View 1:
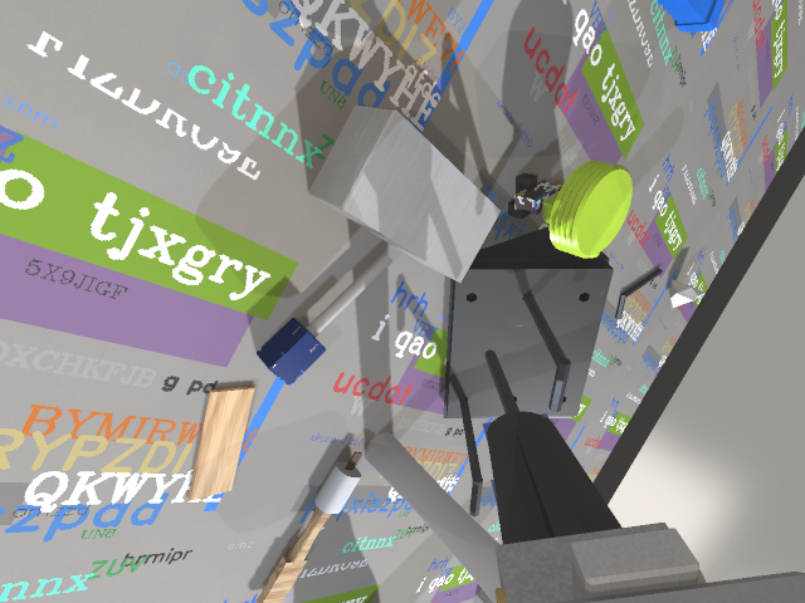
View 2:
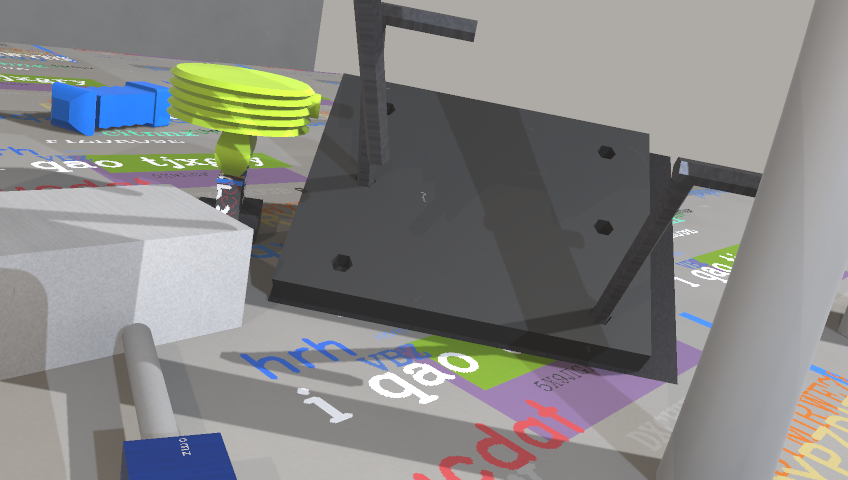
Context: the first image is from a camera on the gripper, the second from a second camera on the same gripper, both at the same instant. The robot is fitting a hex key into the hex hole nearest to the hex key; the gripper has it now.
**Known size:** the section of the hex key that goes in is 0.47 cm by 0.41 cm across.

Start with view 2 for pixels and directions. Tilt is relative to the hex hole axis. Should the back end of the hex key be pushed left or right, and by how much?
Right, 5.8°

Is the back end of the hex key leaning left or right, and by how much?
Left, 5.8°

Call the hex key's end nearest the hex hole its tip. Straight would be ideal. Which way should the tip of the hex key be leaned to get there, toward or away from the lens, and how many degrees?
Away from the lens, 1.9°

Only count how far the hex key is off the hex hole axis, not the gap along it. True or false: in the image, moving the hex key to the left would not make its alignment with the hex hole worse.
True

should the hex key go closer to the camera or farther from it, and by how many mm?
closer to the camera, 1.8 mm

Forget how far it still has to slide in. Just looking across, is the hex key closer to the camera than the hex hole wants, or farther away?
farther away
